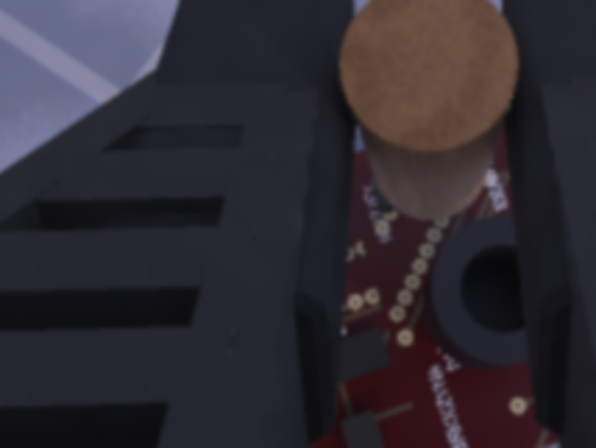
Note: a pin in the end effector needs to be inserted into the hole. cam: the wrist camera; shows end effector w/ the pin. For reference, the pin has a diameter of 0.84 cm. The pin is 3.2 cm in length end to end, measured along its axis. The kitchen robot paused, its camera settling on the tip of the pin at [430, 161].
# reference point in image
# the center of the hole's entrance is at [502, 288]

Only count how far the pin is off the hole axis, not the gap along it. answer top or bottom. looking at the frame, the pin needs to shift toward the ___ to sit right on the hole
bottom
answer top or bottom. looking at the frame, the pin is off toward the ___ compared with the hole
top
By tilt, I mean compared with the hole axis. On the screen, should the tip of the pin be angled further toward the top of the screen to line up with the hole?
No
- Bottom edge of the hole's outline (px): [503, 333]
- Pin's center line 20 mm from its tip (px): [429, 109]
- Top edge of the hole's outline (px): [502, 244]
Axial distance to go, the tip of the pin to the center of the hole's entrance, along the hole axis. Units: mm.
Hard to tell from nearly end-on: about 36 to 49 mm. A look from the side would help.
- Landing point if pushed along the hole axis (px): [404, 244]
